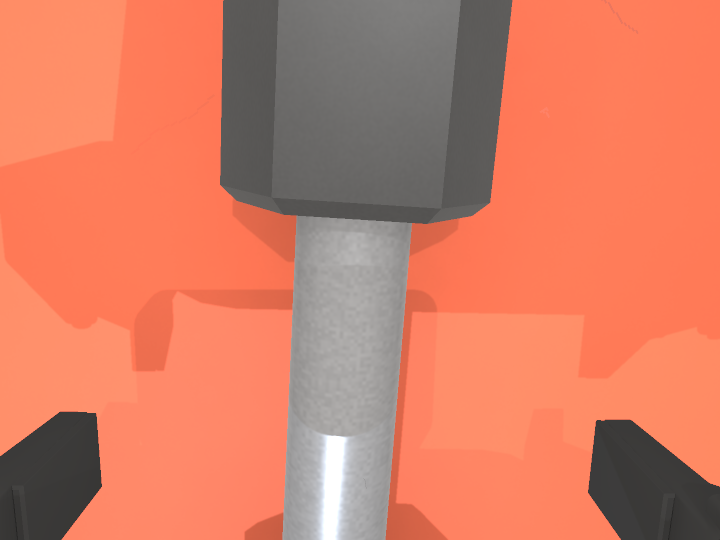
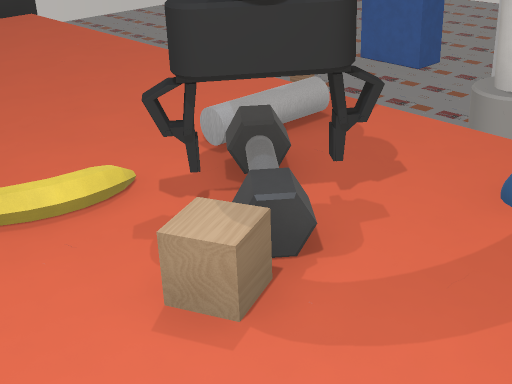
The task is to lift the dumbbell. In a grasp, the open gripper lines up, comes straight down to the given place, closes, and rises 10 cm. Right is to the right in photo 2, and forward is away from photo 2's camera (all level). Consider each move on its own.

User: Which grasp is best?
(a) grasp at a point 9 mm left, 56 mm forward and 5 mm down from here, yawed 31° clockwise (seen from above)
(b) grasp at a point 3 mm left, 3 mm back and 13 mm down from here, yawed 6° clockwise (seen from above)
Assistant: (b)

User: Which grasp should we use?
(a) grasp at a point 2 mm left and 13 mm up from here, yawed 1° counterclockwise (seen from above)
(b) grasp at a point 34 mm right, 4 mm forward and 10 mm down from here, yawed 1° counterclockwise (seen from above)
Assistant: (b)

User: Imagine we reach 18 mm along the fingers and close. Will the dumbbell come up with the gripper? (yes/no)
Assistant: yes

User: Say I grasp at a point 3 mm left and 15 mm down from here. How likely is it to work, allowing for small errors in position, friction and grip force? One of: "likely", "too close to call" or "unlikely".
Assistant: likely

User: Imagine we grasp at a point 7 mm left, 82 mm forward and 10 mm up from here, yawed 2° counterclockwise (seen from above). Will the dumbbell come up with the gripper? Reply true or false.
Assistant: false

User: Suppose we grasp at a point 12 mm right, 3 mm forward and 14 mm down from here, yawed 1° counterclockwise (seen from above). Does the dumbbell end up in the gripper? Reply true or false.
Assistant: true

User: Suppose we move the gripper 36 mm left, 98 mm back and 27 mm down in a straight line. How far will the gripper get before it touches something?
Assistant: About 64 mm

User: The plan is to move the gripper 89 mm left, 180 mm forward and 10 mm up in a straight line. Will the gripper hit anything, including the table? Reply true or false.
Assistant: true

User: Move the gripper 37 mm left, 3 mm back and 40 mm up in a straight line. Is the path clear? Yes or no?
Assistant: Yes

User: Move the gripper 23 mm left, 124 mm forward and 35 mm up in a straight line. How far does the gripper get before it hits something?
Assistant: All the way
